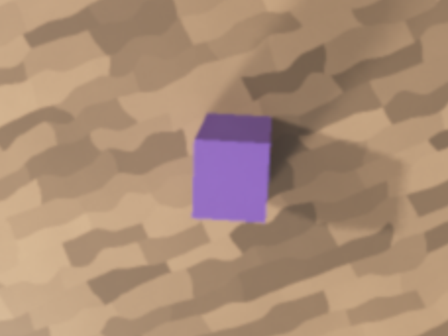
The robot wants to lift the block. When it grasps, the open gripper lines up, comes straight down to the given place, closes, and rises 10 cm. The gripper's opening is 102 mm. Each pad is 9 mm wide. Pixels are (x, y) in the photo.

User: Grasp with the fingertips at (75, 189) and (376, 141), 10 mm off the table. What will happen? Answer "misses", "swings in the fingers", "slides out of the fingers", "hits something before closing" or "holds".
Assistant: holds
